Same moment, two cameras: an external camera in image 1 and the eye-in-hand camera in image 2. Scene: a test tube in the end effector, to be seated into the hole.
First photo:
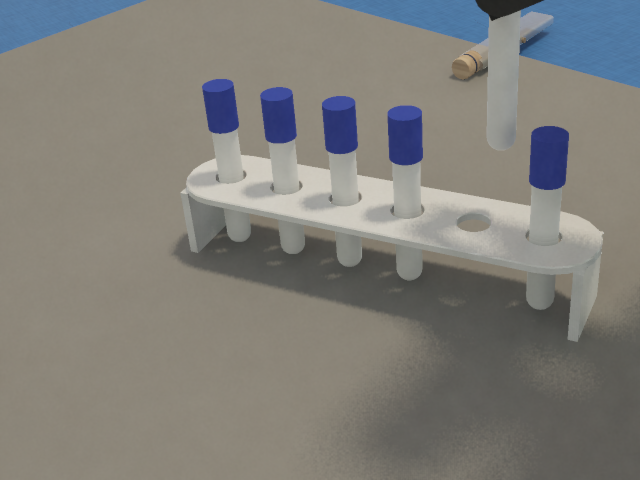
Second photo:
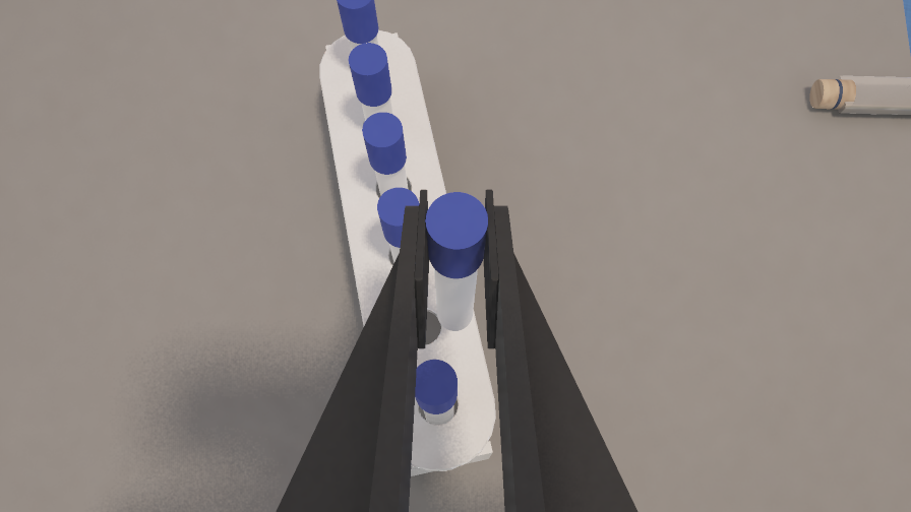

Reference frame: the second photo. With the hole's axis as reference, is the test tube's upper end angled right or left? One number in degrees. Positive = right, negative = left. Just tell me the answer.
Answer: 0

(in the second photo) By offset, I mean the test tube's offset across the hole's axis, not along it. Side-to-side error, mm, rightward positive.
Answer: 9.1 mm

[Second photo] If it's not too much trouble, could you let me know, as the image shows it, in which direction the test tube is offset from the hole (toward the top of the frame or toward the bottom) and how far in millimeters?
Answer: Toward the bottom of the frame, 3.5 mm

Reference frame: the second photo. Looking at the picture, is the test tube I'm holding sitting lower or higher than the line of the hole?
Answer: lower
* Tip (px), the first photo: (500, 148)
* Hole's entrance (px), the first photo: (473, 222)
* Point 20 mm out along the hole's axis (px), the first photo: (474, 165)
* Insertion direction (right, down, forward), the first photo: [0.08, 0.83, 0.55]
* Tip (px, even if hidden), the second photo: (454, 318)
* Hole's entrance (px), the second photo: (422, 326)
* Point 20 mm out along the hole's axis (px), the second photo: (418, 306)
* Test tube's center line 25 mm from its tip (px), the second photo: (455, 286)
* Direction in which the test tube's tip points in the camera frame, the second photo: [-0.01, 0.35, 0.94]
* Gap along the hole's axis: 22.2 mm
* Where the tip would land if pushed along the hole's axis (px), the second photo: (454, 339)
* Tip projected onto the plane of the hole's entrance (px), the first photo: (498, 211)
